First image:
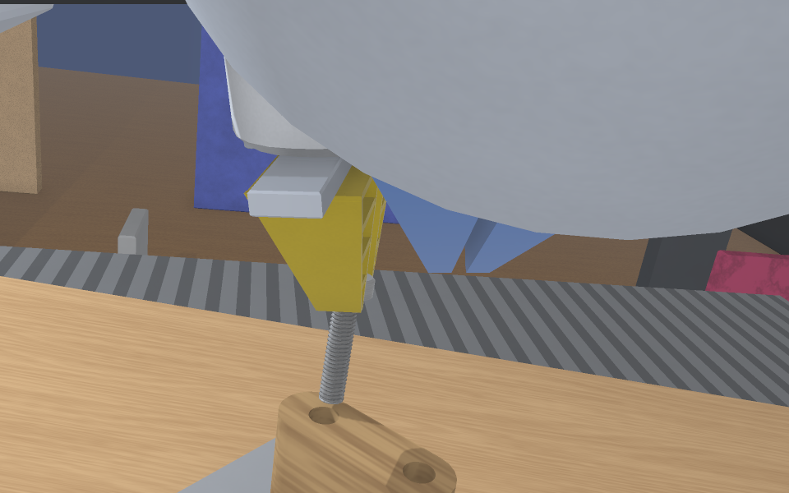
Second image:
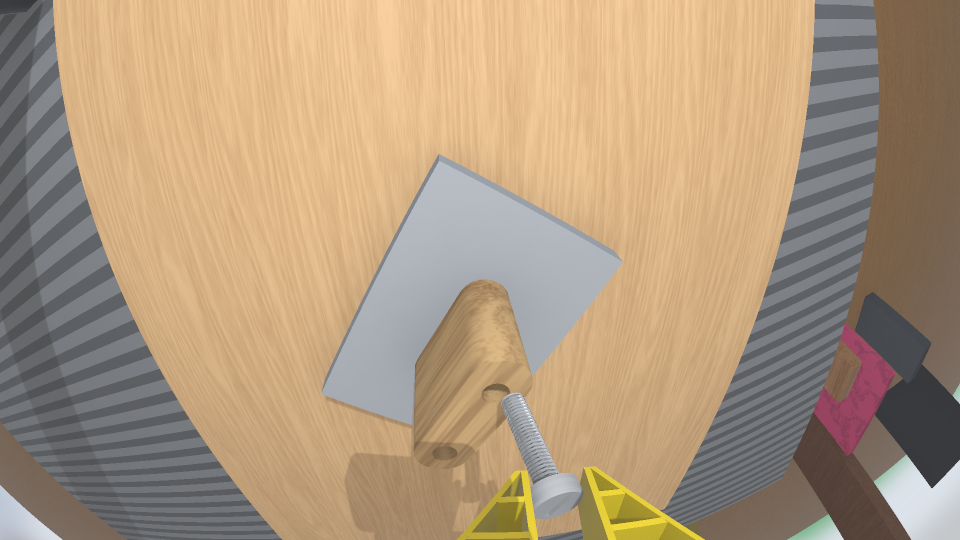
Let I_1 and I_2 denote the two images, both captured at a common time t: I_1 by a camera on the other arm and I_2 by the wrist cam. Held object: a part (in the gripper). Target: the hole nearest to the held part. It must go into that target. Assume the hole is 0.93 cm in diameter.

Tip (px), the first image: [330, 399]
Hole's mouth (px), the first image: [324, 415]
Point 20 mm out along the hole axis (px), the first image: [331, 358]
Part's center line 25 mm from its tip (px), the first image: [342, 323]
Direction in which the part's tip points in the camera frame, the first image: [-0.16, 0.96, 0.22]
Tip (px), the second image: [512, 400]
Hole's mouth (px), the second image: [495, 393]
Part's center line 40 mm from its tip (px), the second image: [557, 505]
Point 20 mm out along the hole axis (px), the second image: [504, 442]
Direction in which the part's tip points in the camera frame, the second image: [-0.25, -0.48, 0.84]
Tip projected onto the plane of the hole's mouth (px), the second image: [510, 394]
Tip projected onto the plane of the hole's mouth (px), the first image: [329, 406]

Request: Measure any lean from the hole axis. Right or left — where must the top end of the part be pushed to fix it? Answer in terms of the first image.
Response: It must be pushed to the left.

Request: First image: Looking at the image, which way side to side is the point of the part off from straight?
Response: Left

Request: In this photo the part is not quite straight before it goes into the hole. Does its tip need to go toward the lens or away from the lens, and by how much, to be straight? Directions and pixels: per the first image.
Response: Away from the lens, 8°

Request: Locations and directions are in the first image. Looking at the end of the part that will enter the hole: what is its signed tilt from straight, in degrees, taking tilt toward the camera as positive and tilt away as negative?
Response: 8°

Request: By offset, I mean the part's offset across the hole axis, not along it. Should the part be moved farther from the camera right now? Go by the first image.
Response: No

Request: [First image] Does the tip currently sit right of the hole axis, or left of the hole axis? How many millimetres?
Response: Right, 1.5 mm

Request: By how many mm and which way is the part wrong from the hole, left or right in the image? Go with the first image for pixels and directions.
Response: 1.5 mm right

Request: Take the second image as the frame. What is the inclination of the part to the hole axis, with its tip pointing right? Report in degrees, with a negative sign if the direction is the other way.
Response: -8
